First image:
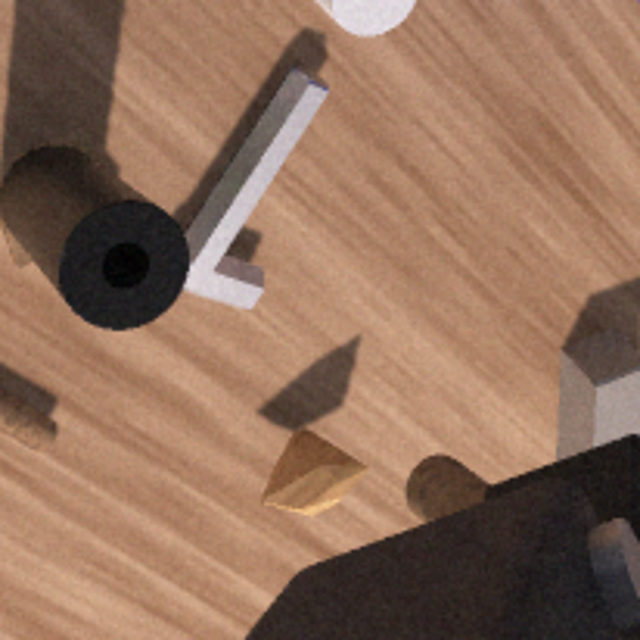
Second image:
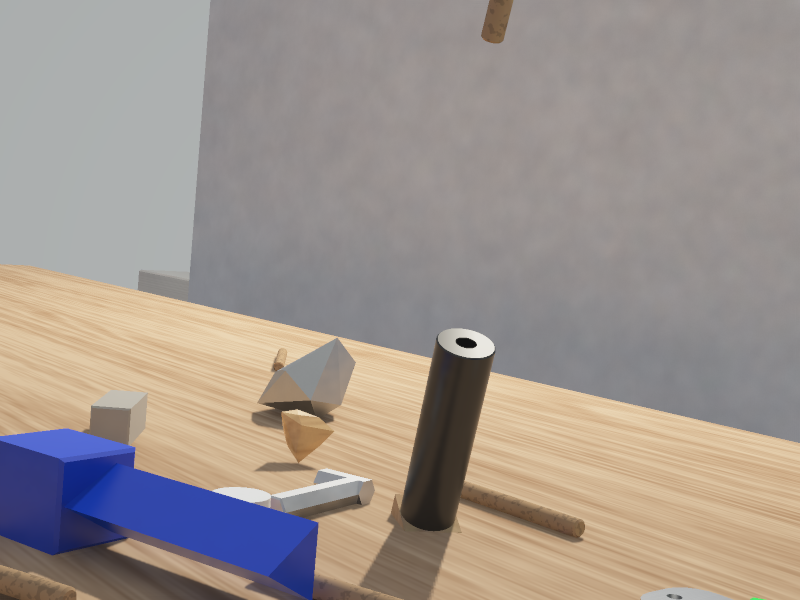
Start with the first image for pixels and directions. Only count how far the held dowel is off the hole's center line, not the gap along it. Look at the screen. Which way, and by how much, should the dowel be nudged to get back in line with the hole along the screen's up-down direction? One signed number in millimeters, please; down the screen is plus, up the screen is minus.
-4.8 mm
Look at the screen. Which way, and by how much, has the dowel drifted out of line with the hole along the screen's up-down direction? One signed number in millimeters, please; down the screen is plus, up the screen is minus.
+4.8 mm
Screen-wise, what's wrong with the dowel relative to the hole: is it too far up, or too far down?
It's too far down on the screen.
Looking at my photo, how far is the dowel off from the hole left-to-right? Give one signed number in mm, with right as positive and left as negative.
+10.6 mm
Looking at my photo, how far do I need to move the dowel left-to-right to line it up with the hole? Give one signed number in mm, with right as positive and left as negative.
-10.6 mm
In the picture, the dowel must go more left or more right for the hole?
More left
